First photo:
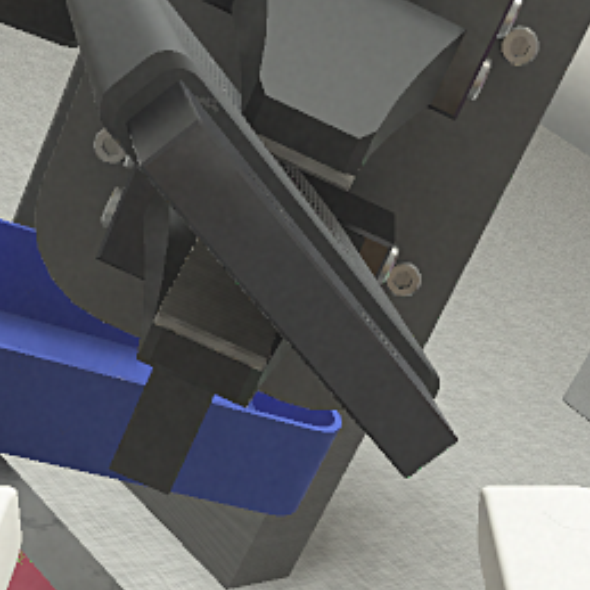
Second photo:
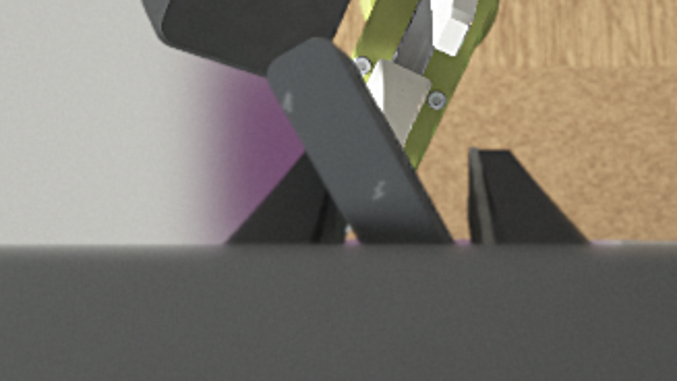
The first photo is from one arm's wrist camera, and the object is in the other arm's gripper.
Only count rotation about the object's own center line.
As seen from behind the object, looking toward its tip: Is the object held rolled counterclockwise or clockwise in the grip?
Counterclockwise
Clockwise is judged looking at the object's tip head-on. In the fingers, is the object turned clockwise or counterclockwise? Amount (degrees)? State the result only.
Clockwise, 29°
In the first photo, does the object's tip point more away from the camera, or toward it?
Toward
